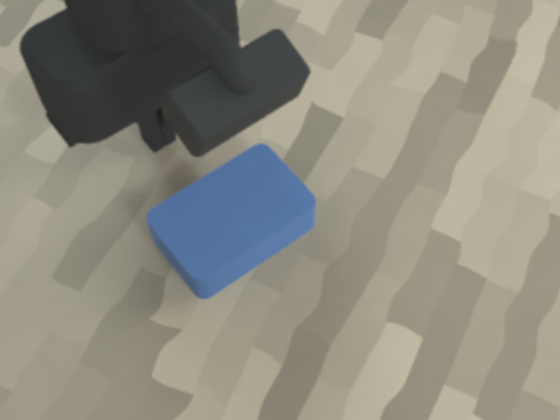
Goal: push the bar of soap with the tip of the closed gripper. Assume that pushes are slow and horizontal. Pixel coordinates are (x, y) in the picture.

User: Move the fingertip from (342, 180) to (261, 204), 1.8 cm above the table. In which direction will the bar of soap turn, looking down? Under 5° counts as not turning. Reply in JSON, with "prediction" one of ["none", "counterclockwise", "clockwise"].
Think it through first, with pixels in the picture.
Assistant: In the picture, it goes mostly left.
The center of mass is at (233, 219). Projected to the push's height, it's at (232, 213).
The push's line passes through the center of mass.
Pushing left, through the center of mass, slides it with almost no turn.
Answer: {"prediction": "none"}
